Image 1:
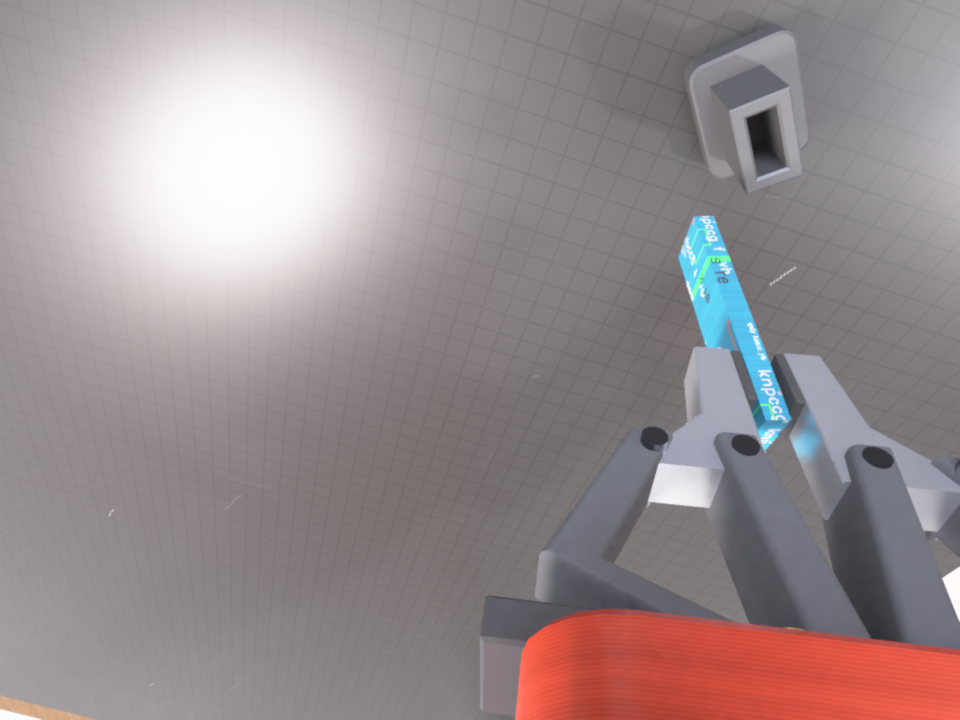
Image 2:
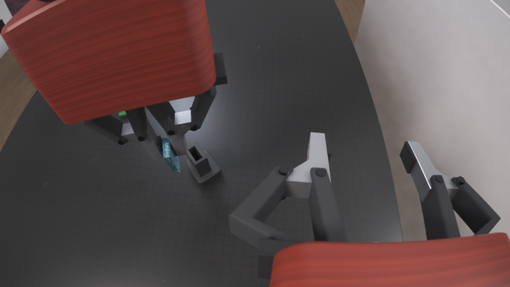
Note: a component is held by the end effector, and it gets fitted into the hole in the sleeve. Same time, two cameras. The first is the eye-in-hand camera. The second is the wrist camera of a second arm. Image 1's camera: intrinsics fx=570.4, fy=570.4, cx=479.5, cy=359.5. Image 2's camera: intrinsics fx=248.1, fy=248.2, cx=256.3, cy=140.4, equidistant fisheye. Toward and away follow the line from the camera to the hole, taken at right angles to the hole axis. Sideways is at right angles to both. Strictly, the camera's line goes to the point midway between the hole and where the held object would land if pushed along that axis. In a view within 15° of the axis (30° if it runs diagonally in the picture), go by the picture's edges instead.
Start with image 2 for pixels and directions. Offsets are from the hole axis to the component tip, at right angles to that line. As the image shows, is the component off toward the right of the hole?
No
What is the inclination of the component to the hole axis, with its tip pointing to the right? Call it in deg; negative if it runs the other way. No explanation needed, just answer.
-2
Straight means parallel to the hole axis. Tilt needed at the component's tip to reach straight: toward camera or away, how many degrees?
Toward, 19°
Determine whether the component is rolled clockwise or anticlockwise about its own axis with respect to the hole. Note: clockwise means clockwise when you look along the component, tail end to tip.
Clockwise
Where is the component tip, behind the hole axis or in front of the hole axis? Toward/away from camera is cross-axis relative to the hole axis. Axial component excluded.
In front
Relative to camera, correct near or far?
Far
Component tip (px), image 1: (695, 237)
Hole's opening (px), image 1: (767, 143)
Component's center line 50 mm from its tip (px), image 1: (750, 396)
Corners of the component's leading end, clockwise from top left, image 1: (693, 216), (713, 216), (696, 257), (678, 257)
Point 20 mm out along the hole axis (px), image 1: (790, 170)
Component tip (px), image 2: (177, 167)
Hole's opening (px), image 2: (195, 153)
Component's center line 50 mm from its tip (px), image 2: (168, 151)
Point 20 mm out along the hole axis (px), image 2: (190, 142)
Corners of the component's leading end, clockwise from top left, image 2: (173, 160), (179, 159), (180, 174), (175, 175)
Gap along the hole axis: 13.5 mm
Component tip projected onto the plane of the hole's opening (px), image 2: (181, 174)
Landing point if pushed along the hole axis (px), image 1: (687, 216)
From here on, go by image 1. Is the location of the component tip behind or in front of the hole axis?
Behind
